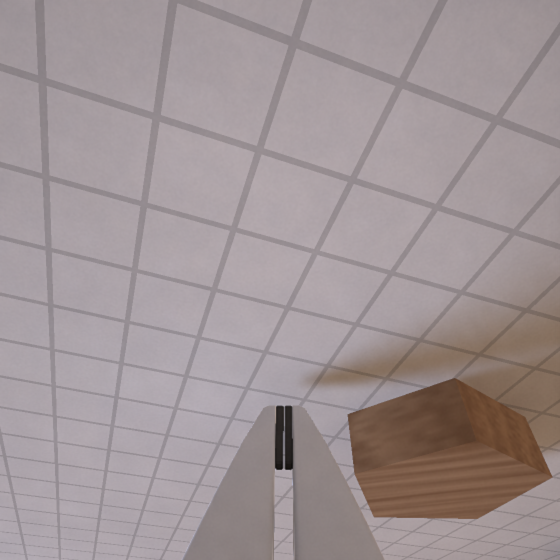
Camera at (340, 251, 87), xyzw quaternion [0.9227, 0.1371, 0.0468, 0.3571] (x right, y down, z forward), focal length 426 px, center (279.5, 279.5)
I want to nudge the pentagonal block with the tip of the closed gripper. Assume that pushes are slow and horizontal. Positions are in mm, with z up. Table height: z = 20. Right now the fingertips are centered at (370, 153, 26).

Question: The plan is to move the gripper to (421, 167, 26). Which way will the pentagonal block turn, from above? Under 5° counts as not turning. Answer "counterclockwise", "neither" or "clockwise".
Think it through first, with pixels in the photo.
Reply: The push goes from (284, 409) to (480, 414).
In the photo, it goes mostly right.
The center of mass is at (436, 458). Projected to the push's height, it's at (434, 448).
The push's line passes above the center of mass.
Pushing right, above the center of mass, turns it clockwise.
Answer: clockwise
